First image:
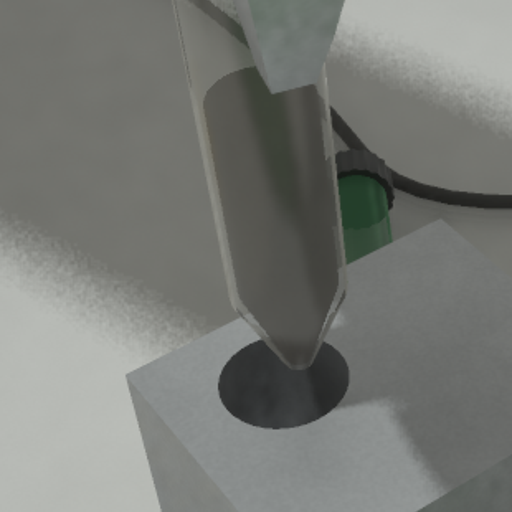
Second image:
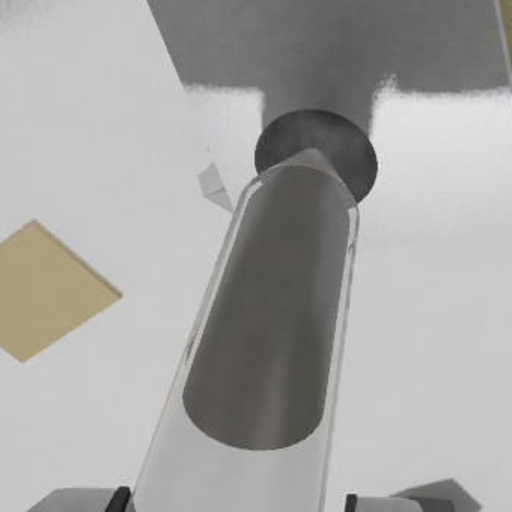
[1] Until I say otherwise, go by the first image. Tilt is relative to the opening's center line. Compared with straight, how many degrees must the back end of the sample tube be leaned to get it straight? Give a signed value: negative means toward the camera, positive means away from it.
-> +2°
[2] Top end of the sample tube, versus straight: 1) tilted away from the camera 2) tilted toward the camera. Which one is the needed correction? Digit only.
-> 1
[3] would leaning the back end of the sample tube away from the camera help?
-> yes
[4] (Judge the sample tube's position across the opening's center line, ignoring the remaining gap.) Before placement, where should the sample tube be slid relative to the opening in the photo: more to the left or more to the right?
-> It should be slid more to the left.
